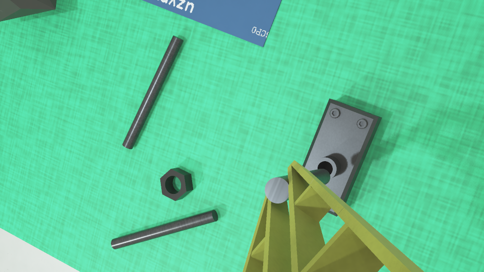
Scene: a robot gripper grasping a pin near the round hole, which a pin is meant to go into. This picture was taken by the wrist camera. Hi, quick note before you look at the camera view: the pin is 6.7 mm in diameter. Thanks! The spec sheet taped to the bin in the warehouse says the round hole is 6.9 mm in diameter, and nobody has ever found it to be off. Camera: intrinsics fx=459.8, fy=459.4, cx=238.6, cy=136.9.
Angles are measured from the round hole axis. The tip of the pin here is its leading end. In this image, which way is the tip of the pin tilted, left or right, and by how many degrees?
Left, 3 degrees

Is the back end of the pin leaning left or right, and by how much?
Right, 3°

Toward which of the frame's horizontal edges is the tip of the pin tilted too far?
Toward the bottom edge

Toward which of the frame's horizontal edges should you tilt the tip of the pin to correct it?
Toward the top edge

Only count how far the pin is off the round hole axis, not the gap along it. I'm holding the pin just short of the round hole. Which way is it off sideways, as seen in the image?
Right.

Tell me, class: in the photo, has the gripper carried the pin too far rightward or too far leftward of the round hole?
It has carried it too far rightward.

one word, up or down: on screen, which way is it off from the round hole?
down

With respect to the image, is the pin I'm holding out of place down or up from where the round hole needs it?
down
